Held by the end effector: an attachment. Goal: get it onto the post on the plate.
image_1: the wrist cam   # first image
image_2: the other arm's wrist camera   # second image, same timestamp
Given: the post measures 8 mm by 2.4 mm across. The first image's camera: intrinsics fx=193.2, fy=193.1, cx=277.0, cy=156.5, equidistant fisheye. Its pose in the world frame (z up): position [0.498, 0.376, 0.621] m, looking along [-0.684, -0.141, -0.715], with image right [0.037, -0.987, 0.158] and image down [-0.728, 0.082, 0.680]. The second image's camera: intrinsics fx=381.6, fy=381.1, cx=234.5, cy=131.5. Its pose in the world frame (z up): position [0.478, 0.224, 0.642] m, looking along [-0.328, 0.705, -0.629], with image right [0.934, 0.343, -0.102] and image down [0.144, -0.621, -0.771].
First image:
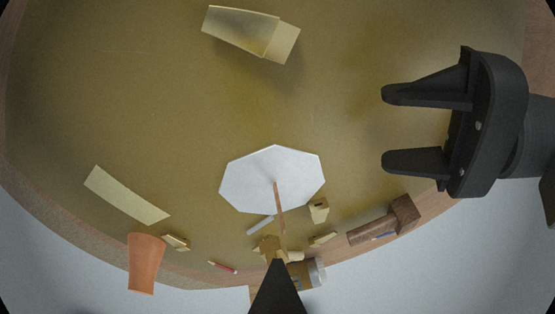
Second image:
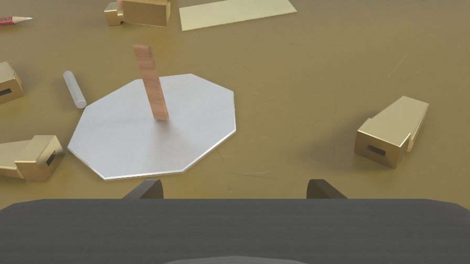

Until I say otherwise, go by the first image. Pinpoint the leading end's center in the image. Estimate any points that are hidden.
[273, 246]

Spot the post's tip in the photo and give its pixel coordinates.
[283, 232]

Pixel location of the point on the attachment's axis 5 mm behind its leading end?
[274, 252]

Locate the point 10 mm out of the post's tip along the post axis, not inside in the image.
[286, 245]

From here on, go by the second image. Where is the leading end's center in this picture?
[147, 17]

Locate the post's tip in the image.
[141, 45]

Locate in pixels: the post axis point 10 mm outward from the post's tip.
[135, 24]

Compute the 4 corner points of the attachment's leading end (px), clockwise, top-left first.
[129, 8], [170, 13], [166, 27], [123, 22]

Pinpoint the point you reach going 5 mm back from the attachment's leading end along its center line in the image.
[147, 7]

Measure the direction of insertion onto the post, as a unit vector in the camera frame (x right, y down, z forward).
[0.10, 0.77, 0.63]

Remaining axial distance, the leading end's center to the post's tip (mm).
9.3 mm

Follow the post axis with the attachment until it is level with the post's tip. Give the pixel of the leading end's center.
[152, 36]

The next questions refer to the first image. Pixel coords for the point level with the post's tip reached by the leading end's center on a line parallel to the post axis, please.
[271, 233]

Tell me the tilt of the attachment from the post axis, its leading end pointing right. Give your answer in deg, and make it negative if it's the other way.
-1.6

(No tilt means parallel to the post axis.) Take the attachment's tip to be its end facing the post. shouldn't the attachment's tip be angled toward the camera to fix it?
yes

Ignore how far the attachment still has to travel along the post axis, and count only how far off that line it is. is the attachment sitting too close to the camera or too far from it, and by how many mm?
too close to the camera, 1.8 mm

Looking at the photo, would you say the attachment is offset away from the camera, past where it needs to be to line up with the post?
No

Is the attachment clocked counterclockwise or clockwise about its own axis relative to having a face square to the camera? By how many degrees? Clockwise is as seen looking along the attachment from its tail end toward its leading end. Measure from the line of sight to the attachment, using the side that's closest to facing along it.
Counterclockwise, 14.2°

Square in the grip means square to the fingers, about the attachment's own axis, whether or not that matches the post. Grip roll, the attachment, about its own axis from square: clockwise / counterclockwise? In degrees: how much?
Counterclockwise, 19.0°

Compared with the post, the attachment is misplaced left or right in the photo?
Left

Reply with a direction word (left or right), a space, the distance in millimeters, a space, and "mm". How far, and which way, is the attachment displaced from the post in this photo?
left 8.6 mm

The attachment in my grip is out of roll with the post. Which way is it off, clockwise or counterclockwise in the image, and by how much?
Counterclockwise, by 19.0°.

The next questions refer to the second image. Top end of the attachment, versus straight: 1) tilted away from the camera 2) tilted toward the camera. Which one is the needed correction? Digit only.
1
